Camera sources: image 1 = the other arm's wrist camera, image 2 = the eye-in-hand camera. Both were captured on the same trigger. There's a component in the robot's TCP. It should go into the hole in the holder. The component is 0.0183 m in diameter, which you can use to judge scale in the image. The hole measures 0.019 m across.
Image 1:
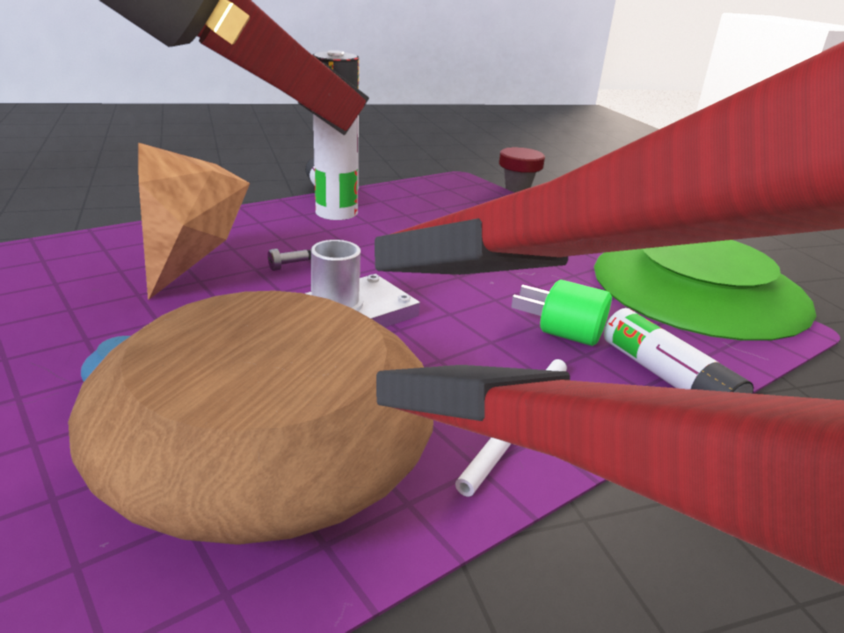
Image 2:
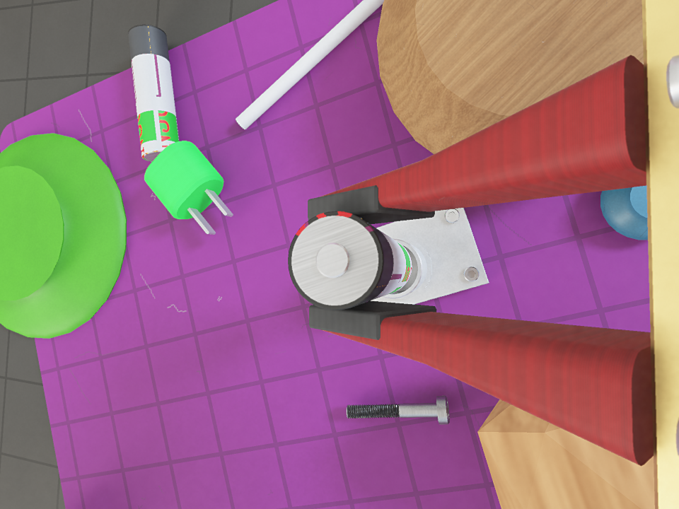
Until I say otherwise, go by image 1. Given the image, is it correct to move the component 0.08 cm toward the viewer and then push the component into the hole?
No. That move goes the wrong way. Shift the component 0.08 cm away from the viewer. Then guide it straight in.
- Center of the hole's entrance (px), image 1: (335, 249)
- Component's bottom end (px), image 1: (336, 212)
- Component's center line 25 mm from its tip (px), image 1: (336, 156)
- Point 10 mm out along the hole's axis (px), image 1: (336, 228)
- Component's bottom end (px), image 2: (383, 266)
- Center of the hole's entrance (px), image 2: (391, 268)
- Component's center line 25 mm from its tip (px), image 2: (370, 264)
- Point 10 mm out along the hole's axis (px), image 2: (387, 268)
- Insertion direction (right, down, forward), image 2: [0.27, 0.03, 0.96]
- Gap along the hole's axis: 1.77 cm
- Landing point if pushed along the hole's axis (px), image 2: (391, 266)
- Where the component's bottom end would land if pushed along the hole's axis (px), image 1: (336, 249)
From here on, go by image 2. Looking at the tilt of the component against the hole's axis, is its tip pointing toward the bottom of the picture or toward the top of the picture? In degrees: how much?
Down, 1°
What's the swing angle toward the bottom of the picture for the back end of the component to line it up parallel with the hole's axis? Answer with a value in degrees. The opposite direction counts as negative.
+1
